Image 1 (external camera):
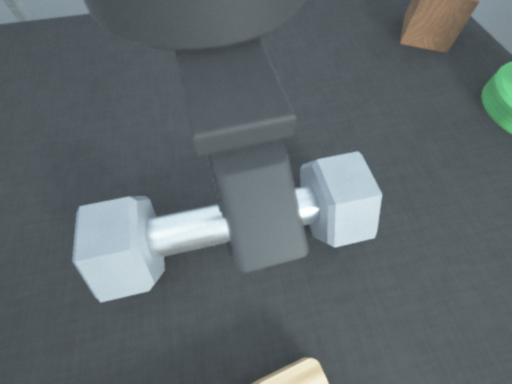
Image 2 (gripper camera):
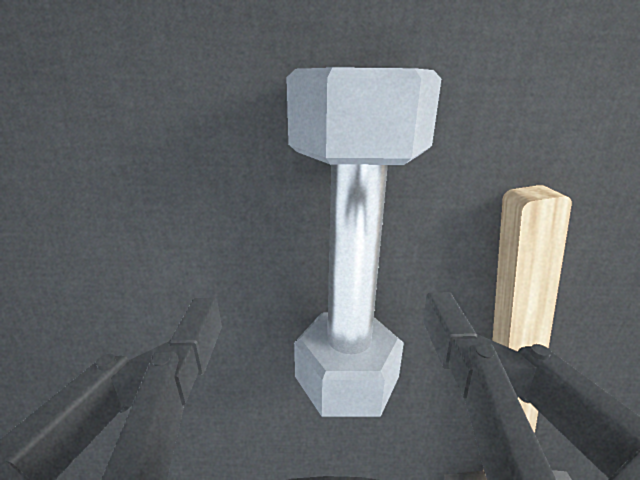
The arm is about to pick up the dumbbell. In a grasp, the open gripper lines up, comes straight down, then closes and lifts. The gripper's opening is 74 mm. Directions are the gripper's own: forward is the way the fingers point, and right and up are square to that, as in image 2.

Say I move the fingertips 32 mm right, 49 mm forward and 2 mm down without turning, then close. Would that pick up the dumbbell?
Yes.

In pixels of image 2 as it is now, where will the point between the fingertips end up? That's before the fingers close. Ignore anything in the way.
[384, 253]
